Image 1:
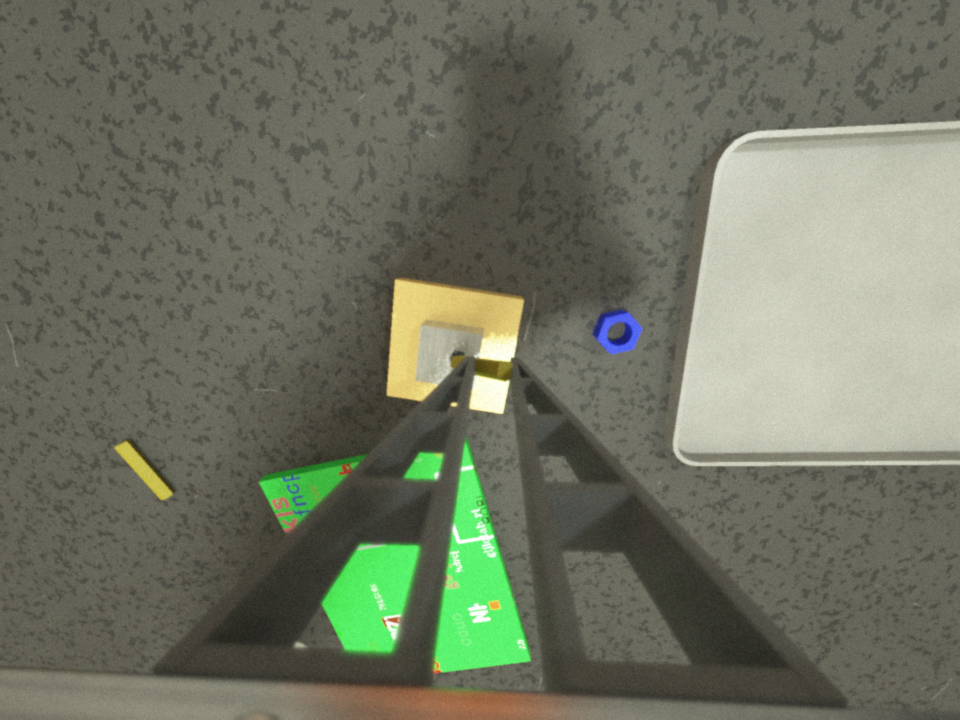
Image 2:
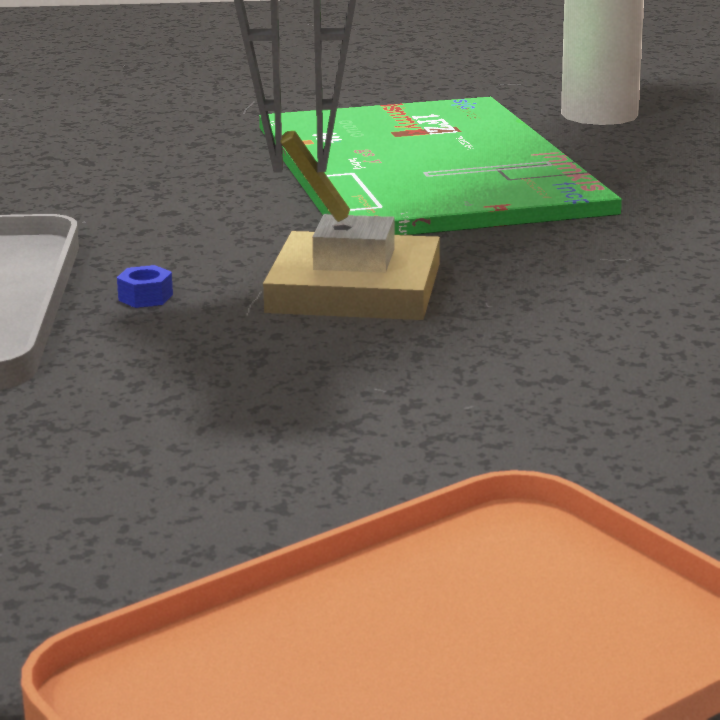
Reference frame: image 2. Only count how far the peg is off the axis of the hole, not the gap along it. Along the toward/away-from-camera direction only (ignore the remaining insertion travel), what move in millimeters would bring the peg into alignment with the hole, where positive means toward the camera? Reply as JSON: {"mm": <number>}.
{"mm": 1.0}
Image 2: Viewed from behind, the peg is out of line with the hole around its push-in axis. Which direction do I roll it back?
Clockwise
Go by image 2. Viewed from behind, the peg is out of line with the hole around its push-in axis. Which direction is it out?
Counterclockwise
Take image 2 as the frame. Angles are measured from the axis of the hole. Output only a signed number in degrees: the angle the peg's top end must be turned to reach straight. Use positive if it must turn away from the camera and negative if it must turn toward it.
14
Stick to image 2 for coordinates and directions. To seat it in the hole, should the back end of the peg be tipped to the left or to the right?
right
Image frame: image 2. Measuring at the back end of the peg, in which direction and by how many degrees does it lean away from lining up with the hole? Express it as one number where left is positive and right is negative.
+30°
